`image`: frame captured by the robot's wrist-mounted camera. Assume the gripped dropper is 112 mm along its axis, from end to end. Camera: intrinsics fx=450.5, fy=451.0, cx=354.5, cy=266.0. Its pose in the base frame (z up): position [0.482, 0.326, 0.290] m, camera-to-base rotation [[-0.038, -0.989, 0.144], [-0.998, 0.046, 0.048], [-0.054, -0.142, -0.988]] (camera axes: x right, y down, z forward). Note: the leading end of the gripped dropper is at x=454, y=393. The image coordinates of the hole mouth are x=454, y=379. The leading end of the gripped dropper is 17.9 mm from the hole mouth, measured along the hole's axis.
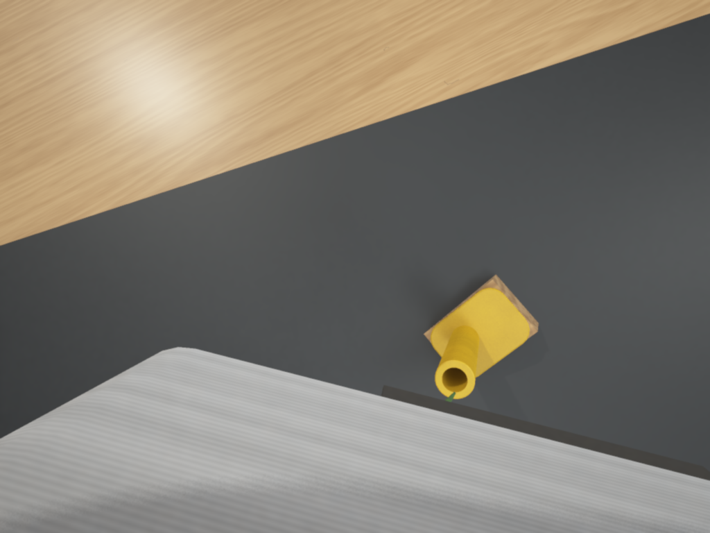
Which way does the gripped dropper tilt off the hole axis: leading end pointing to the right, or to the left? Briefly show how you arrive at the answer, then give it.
Leading end at x=454, y=393
10 mm back along its center line: x=448, y=400
If it were straight, that would be at x=452, y=402
The difference has a component of 3.9 px to the left
At about 2.82 px/mm, that's 3.9 / 2.82 = 1.4 mm
Its back end leans asin(1.4 / 10) = 8° that way, so its leading end points to the right
Answer: Right
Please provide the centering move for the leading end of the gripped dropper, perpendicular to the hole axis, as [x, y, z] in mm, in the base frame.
[-0.1, 1.2, -0.3]
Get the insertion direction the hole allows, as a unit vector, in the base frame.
[0.18, -0.24, -0.95]
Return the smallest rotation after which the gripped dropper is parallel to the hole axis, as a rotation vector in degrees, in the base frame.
[7, -2, 2]
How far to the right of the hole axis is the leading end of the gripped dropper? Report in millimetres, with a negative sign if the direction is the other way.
1.2
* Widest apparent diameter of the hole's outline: 26 px
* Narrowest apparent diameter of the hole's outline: 24 px
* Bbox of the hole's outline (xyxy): [441, 367, 467, 392]
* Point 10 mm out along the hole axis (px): x=452, y=387
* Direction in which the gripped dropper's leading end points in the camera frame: [0.41, -0.01, 0.91]
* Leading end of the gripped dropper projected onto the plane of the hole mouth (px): x=457, y=379
